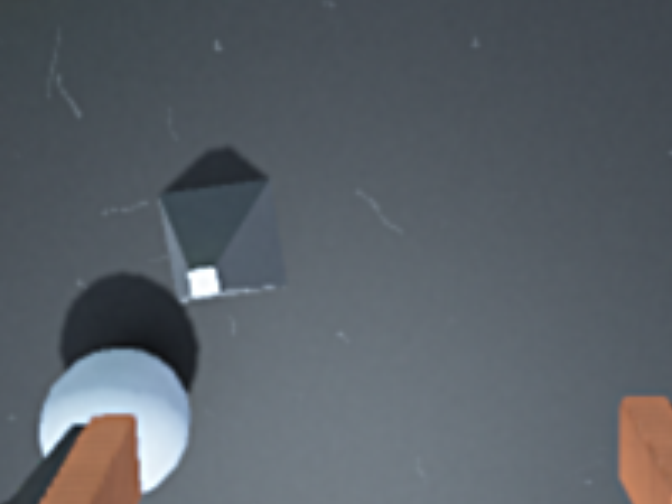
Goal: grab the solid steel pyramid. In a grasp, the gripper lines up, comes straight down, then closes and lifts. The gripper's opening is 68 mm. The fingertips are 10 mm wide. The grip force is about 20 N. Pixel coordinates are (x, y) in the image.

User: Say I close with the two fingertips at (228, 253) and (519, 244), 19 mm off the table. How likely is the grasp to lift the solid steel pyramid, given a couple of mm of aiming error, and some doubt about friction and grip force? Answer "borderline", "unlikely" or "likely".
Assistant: unlikely
